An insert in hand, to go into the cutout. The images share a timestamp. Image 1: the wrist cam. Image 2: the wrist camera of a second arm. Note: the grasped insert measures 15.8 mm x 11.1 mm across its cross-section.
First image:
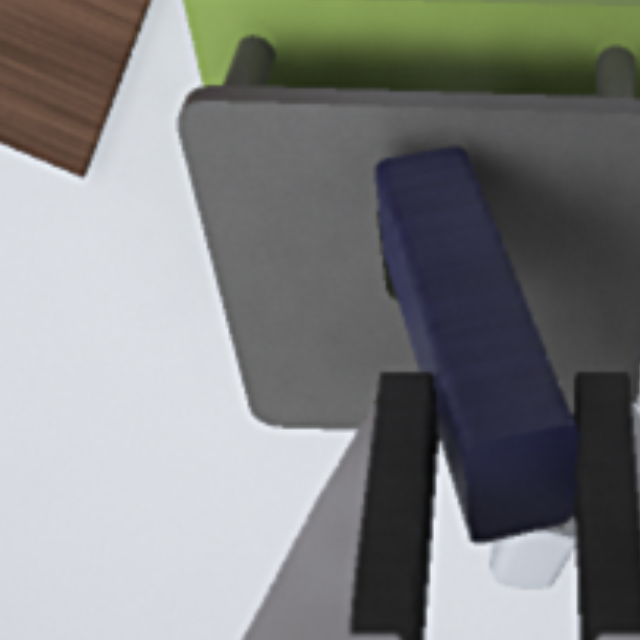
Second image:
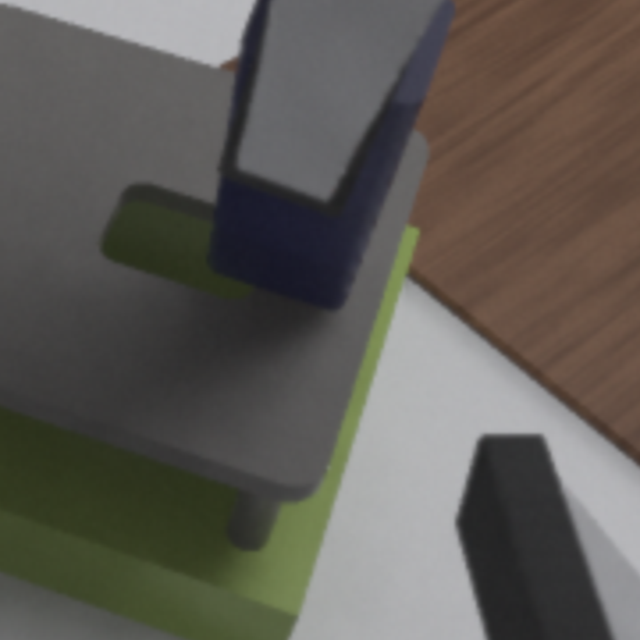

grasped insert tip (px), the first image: (424, 205)
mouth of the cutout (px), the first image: (433, 254)
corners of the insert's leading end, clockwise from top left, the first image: (372, 160), (467, 144), (472, 247), (385, 263)
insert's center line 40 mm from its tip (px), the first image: (512, 458)
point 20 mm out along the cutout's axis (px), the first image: (415, 370)
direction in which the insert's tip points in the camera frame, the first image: [-0.27, -0.70, 0.66]
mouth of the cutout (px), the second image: (186, 239)
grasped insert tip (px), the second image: (287, 248)
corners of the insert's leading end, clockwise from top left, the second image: (234, 183), (372, 227), (341, 315), (202, 269)
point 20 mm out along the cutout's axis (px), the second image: (216, 104)
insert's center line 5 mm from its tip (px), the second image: (292, 228)
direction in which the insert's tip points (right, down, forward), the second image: [0.04, 0.31, 0.95]
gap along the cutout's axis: 3.5 mm
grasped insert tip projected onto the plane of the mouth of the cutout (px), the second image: (280, 269)
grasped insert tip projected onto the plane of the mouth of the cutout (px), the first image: (427, 186)
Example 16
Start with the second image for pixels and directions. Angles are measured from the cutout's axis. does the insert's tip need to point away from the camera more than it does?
no
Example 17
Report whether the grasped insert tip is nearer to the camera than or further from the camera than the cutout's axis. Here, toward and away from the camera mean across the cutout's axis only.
nearer
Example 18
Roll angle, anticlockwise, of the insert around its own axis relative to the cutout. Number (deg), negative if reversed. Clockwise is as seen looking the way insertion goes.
0
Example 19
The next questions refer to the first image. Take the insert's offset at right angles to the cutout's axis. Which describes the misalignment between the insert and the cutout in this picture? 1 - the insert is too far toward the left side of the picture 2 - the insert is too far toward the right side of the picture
1
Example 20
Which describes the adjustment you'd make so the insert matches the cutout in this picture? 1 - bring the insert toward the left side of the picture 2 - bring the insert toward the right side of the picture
2
